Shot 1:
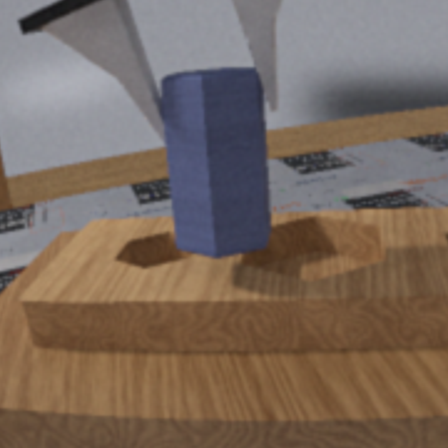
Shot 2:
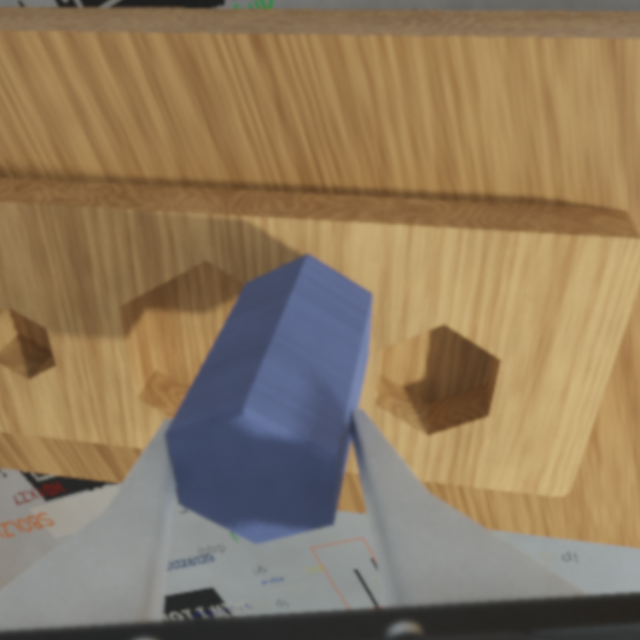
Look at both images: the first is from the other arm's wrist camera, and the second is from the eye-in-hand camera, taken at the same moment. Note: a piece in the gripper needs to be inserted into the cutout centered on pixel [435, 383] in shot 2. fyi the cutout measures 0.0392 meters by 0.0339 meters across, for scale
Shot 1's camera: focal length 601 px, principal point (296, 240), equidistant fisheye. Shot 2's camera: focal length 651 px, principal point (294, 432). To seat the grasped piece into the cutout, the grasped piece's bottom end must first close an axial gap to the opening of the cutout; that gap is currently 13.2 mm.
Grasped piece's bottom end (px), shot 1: (225, 241)
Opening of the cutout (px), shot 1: (157, 248)
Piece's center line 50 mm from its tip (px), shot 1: (215, 106)
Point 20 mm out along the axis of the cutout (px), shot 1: (150, 204)
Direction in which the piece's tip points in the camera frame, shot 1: [0.04, 0.94, 0.35]
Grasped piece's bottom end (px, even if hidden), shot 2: (309, 318)
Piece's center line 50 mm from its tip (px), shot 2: (265, 442)
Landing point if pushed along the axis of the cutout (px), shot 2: (317, 296)
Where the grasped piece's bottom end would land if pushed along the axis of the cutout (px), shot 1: (229, 273)
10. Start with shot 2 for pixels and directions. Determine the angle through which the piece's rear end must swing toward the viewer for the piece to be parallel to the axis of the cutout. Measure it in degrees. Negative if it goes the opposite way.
3.3
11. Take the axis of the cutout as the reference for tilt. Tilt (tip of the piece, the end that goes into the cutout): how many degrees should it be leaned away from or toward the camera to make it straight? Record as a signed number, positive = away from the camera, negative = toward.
3.3°
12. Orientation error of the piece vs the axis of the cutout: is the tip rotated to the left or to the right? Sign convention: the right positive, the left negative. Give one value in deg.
0.5
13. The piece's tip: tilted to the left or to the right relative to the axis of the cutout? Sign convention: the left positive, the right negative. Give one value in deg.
-0.5
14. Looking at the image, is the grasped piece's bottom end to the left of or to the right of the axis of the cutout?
Left
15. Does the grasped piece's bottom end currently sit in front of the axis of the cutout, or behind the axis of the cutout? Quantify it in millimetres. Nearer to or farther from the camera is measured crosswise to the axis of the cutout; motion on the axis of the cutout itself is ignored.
In front, 21.9 mm
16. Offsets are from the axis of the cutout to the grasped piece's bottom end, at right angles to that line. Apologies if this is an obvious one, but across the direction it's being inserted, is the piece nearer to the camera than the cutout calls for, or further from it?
nearer
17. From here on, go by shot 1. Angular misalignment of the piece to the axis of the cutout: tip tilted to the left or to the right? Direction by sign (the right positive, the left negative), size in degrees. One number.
-1.7
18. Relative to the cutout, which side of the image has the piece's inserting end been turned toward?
Left
